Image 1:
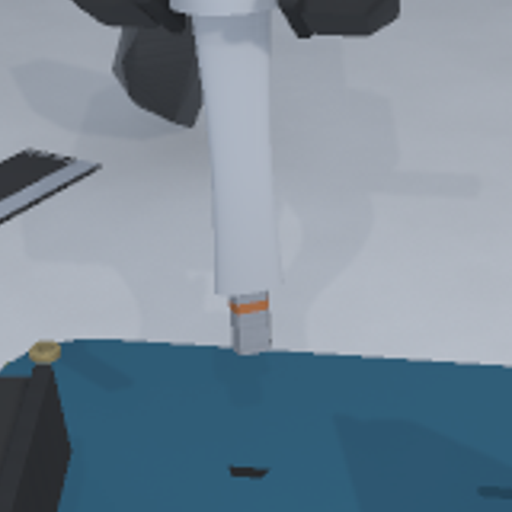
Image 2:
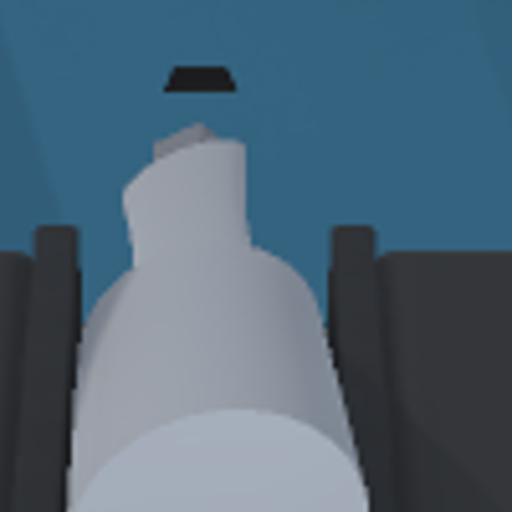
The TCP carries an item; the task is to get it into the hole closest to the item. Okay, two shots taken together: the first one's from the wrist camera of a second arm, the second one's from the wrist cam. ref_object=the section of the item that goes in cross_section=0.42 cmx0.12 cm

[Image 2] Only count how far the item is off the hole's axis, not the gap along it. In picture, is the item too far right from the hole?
No
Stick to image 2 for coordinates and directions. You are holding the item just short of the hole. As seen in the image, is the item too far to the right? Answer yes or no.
No
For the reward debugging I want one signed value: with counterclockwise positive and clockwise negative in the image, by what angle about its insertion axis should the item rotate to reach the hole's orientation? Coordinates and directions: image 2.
-24.8°
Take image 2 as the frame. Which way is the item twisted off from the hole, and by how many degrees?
Counterclockwise, 24.8°
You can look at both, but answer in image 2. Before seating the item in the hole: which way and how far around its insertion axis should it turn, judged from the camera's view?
clockwise 24.8°
